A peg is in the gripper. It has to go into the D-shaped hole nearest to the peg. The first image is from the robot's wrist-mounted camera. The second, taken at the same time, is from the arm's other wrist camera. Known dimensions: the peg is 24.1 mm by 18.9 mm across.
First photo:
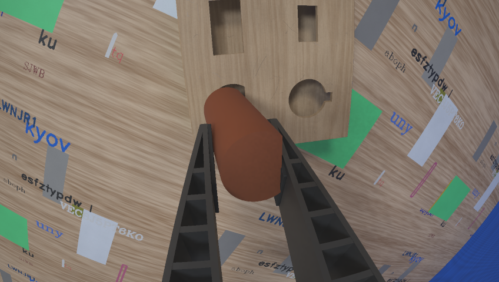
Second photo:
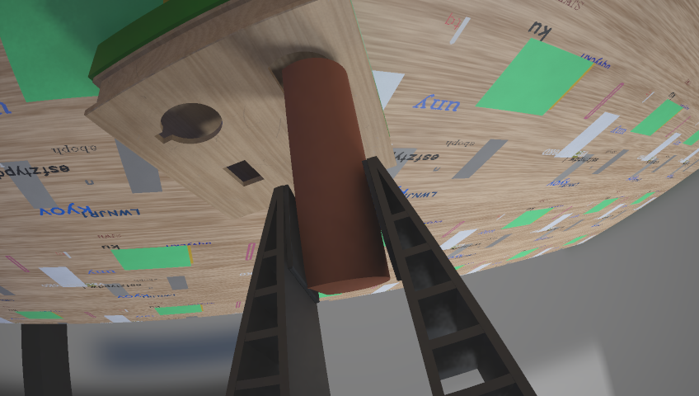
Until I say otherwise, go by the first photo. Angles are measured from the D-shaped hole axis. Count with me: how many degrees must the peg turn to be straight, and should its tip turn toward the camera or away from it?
2 degrees, toward the camera.
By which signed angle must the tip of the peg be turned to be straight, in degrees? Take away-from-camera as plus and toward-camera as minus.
-2°
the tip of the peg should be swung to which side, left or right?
right
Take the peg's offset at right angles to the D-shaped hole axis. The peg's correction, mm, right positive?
3.8 mm
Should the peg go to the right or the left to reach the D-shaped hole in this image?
The right
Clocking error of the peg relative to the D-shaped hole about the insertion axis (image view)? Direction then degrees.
CW 2 deg
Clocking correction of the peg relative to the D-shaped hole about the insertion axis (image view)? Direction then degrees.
CCW 2 deg
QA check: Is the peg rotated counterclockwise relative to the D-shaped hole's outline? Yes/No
No
